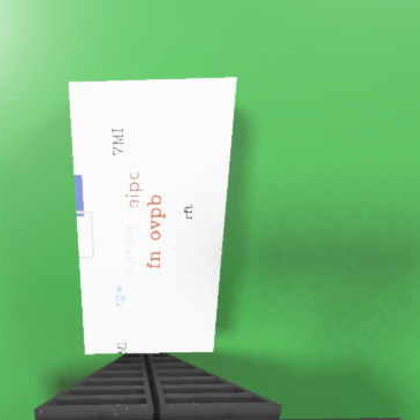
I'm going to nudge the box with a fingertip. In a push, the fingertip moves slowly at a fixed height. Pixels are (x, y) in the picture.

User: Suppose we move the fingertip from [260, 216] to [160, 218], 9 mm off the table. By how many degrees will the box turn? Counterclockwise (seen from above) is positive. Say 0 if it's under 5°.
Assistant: 0
